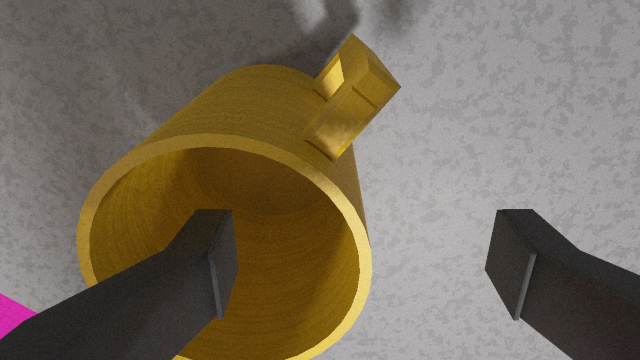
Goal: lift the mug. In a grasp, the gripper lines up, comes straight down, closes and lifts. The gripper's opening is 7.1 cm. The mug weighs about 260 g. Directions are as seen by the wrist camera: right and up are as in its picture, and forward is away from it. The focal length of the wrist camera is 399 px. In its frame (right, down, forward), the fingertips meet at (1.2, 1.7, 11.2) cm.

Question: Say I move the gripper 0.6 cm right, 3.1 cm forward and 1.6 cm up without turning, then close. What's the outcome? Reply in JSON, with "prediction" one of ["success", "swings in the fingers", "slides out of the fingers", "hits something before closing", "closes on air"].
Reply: {"prediction": "success"}

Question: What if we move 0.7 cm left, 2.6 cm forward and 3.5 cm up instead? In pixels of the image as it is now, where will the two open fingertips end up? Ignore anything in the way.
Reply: (232, 127) and (438, 126)

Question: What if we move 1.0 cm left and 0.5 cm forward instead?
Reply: (203, 237) and (447, 237)

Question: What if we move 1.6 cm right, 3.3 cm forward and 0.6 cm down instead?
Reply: (299, 243) and (496, 243)

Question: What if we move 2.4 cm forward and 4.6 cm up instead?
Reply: (250, 93) and (459, 92)
